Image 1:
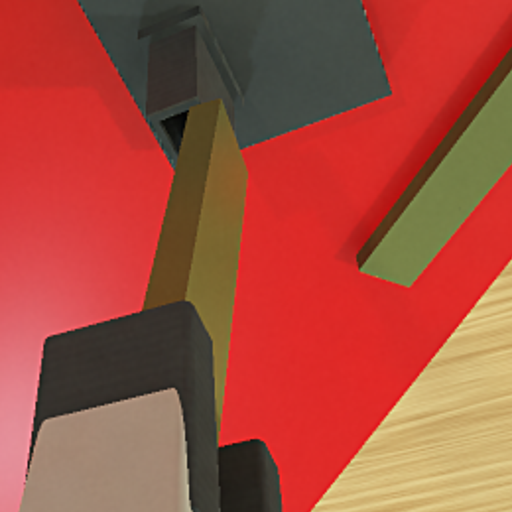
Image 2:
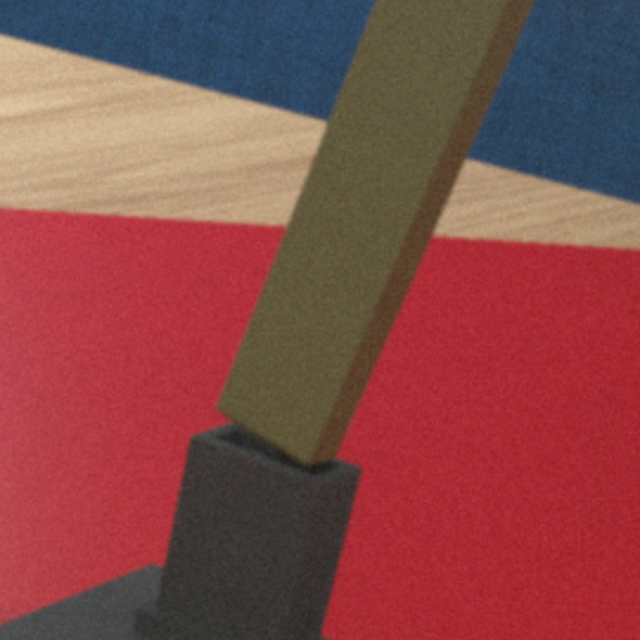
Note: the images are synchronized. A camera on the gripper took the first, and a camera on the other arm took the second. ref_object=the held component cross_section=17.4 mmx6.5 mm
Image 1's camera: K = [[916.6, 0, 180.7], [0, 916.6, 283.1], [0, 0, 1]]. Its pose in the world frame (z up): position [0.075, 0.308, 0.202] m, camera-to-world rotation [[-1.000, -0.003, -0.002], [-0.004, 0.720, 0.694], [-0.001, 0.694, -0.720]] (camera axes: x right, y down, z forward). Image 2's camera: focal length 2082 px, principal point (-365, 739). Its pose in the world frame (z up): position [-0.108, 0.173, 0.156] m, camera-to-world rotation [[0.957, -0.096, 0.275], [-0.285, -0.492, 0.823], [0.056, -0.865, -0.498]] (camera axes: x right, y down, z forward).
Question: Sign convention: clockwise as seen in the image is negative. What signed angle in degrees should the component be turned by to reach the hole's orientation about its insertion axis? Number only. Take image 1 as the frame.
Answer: 4

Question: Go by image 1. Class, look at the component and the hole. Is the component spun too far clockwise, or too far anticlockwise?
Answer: clockwise

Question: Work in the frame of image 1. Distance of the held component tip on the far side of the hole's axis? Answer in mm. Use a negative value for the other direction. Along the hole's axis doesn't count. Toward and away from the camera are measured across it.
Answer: -5

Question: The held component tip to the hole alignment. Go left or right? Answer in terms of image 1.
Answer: Left

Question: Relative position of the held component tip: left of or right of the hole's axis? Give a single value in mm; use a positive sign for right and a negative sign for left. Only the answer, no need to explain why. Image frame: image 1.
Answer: +5

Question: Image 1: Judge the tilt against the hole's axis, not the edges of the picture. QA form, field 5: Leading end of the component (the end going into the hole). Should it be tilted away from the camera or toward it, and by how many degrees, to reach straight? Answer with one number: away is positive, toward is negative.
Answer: -7°

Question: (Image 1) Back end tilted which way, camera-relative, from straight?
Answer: Toward the camera.

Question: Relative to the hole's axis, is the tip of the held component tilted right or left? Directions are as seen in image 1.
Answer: Right

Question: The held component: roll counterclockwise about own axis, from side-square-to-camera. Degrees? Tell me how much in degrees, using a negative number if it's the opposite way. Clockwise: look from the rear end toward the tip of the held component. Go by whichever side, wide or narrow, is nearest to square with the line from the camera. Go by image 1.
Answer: +27
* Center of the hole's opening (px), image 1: (193, 148)
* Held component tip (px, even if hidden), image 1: (220, 138)
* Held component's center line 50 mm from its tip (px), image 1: (194, 289)
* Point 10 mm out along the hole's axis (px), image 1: (194, 177)
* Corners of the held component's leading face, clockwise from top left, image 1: (195, 107), (218, 101), (243, 168), (221, 174)
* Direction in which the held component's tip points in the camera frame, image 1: [0.11, -0.60, 0.79]
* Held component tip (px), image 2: (272, 437)
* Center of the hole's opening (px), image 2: (275, 450)
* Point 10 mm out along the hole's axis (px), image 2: (290, 385)
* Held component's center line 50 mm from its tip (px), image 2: (413, 98)
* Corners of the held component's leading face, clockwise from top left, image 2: (221, 414), (241, 410), (325, 461), (305, 465)
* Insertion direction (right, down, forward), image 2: [-0.06, 0.87, 0.50]
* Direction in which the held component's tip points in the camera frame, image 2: [-0.20, 0.81, 0.56]
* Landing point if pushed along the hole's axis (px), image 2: (266, 467)
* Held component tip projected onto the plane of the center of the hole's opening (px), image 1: (219, 125)

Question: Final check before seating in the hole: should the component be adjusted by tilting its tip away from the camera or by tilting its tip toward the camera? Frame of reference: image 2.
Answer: It should be adjusted by tilting its tip 2° toward the camera.
